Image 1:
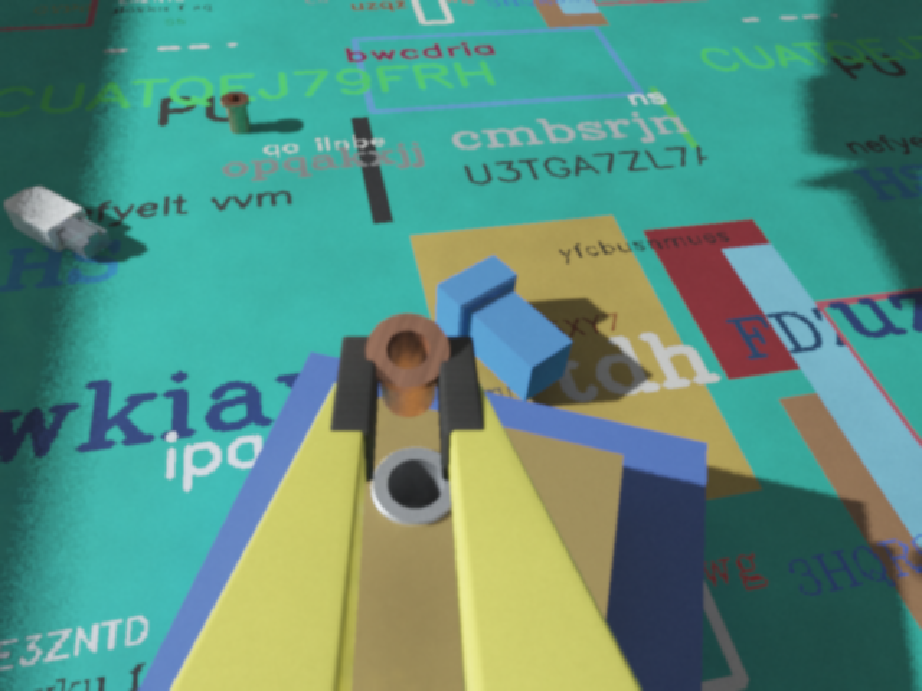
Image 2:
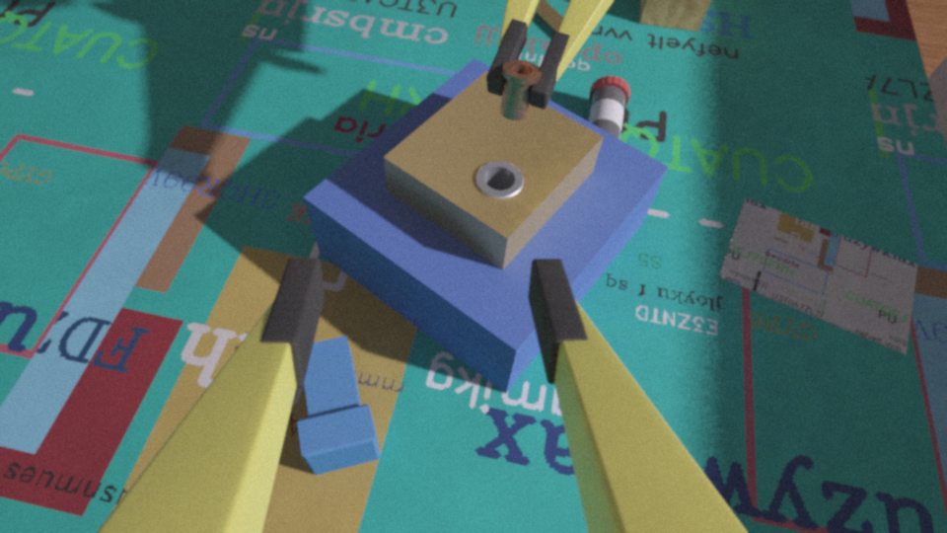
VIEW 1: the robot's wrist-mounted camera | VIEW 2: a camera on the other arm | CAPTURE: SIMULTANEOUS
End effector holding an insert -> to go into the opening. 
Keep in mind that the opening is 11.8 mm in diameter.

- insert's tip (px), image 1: (408, 392)
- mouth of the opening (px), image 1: (415, 483)
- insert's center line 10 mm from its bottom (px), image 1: (408, 366)
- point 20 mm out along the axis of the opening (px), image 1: (416, 429)
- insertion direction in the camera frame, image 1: [-0.06, 0.65, 0.76]
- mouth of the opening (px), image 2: (499, 178)
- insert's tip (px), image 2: (513, 112)
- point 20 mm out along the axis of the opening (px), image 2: (504, 141)
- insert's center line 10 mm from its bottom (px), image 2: (518, 86)
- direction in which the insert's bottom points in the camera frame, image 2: [-0.13, 0.70, 0.70]
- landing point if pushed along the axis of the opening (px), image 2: (504, 177)
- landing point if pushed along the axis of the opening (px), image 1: (408, 488)

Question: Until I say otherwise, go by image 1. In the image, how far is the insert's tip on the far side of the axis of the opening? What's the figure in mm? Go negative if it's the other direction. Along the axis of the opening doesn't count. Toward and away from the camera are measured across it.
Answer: -1.2

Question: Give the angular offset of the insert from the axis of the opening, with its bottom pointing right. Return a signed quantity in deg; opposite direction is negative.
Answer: 0

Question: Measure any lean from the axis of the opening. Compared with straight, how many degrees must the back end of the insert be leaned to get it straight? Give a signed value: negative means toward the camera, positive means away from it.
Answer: +13°

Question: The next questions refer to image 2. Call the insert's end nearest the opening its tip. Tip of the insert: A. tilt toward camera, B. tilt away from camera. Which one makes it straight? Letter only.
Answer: B

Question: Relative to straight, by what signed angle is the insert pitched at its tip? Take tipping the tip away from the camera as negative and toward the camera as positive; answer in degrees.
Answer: +13°
